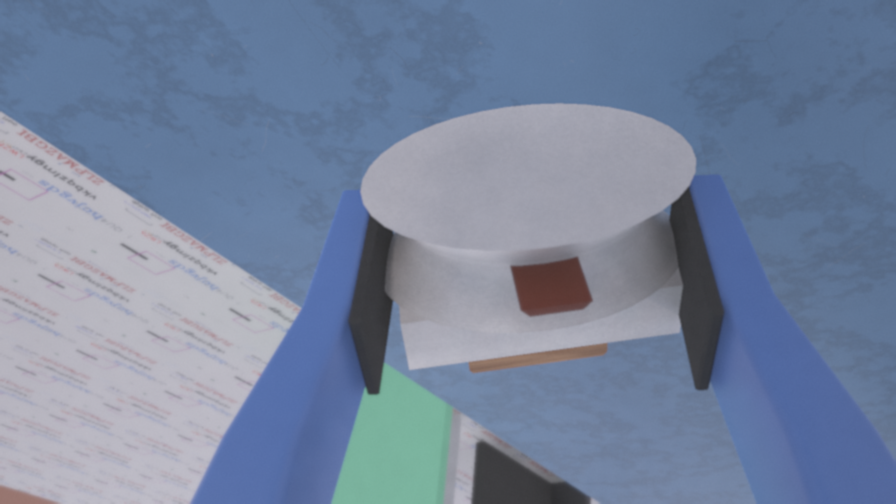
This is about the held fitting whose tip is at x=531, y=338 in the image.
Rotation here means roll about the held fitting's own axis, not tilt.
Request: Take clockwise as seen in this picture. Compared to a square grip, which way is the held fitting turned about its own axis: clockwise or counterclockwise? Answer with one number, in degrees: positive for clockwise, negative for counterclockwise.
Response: -9
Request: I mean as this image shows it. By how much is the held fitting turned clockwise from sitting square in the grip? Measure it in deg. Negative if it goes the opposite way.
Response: -9
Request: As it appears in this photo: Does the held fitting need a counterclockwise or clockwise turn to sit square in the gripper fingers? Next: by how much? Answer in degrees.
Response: Clockwise, 9°
